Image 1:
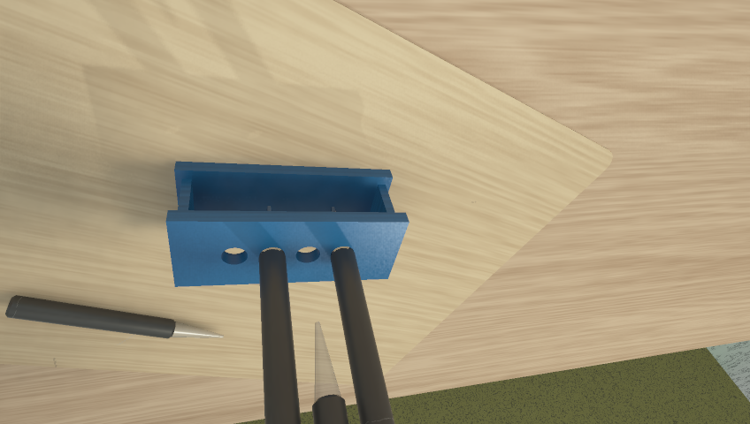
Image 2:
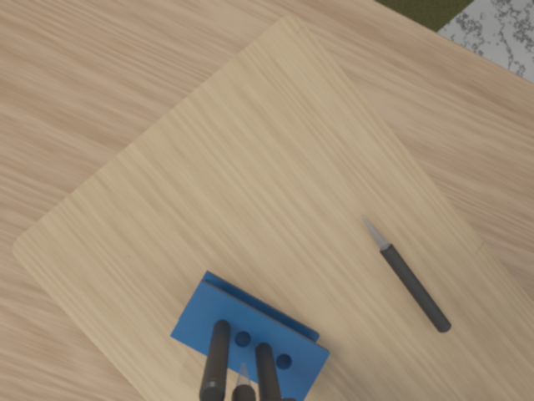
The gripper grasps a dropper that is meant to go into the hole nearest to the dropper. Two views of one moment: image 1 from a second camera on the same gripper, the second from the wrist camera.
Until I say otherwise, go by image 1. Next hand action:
It's lined up and straight, so guide it straight in.
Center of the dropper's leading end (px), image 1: [317, 322]
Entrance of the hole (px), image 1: [308, 254]
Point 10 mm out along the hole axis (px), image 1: [311, 279]
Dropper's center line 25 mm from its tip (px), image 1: [329, 408]
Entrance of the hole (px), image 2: [242, 339]
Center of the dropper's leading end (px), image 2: [243, 364]
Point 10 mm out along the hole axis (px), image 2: [242, 347]
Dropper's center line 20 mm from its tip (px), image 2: [243, 390]
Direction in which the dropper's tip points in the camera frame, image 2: [-0.07, 0.00, 1.00]
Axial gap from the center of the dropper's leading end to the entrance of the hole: 26 mm
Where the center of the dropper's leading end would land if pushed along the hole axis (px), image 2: [242, 339]
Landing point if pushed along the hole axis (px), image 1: [308, 255]
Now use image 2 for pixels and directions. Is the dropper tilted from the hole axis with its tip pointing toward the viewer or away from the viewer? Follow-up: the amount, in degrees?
0°
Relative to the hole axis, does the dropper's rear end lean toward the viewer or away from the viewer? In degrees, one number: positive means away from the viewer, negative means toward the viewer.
0
